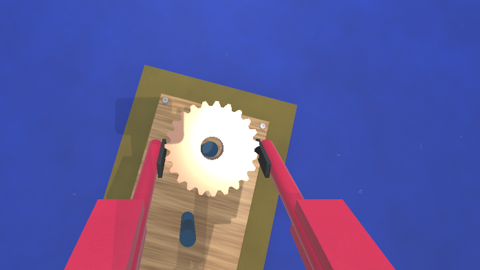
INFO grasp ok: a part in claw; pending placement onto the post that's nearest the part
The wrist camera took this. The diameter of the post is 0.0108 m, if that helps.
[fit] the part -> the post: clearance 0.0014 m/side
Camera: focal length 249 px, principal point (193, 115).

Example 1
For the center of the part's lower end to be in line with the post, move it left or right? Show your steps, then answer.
Leading end at (210, 146), post at (210, 149)
Gap along the axis ≈ 16.6 mm
Pushed straight on, it lands at (208, 147)
Its miss has a component of 1.8 px left
Scale that way ≈ 1.47 px/mm
Offset = 1.8 / 1.47 = 1.2 mm
=> Right
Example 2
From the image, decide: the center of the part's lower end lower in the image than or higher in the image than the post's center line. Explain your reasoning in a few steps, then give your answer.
Leading end at (210, 146), post at (210, 149)
Gap along the axis ≈ 16.6 mm
Pushed straight on, it lands at (208, 147)
Its miss has a component of 1.8 px up in the image
Scale that way ≈ 1.48 px/mm
Offset = 1.8 / 1.48 = 1.2 mm
=> Higher
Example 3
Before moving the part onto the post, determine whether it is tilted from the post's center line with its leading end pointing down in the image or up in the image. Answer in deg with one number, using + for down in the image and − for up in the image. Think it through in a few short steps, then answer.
Leading end at (210, 146)
10 mm back along its center line: (212, 148)
If it were straight, that would be at (212, 146)
The difference has a component of 1.6 px down in the image
At about 1.75 px/mm, that's 1.6 / 1.75 = 0.9 mm
Its tail end leans asin(0.9 / 10) = 5° that way, so its leading end points up in the image
=> -5
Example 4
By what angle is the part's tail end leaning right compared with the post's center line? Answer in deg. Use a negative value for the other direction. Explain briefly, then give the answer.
Leading end at (210, 146)
10 mm back along its center line: (212, 148)
If it were straight, that would be at (212, 146)
The difference has a component of 0.4 px left
At about 1.73 px/mm, that's 0.4 / 1.73 = 0.2 mm
Its tail end leans asin(0.2 / 10) = 1° that way, so its leading end points right
=> -1
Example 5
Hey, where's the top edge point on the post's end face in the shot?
(210, 141)
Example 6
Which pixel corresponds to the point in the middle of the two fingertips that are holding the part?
(210, 145)
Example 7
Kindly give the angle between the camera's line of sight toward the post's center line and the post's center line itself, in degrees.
5°
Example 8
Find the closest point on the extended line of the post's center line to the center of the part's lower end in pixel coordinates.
(212, 148)
